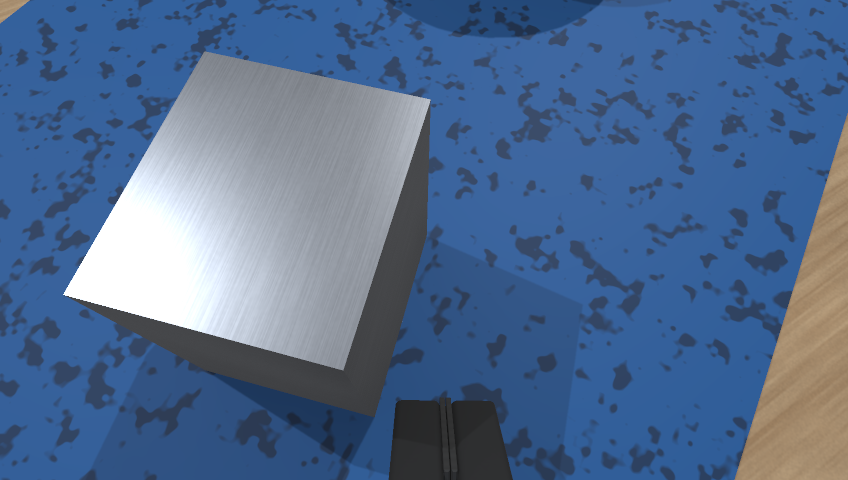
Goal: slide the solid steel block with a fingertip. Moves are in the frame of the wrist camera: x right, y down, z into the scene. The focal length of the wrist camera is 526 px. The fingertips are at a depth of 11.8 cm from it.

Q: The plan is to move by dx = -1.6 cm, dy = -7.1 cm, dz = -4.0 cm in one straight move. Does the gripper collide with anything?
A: Yes

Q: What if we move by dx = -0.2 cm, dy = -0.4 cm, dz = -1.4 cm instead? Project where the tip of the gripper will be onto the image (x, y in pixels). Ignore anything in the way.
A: [438, 446]
